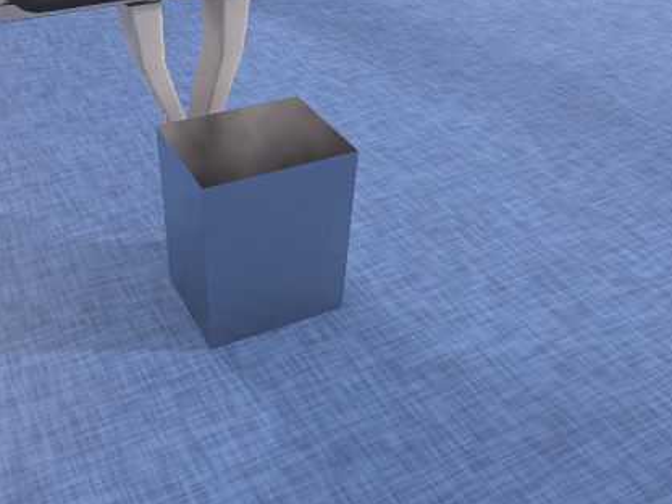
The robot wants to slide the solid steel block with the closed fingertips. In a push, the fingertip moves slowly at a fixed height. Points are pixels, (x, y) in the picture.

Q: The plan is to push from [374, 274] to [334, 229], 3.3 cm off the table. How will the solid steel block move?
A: It slides, and turns counterclockwise by about 20° (seen from above).
